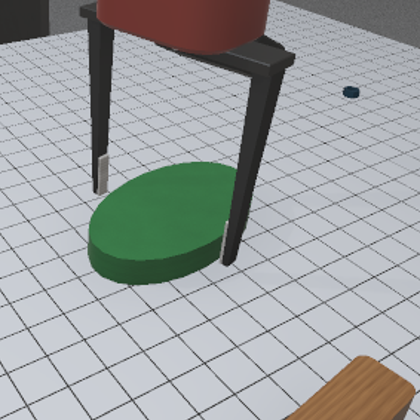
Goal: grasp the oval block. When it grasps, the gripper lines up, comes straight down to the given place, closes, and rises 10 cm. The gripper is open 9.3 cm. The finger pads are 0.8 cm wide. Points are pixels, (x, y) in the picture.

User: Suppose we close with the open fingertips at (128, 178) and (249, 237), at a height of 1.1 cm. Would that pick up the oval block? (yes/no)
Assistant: yes
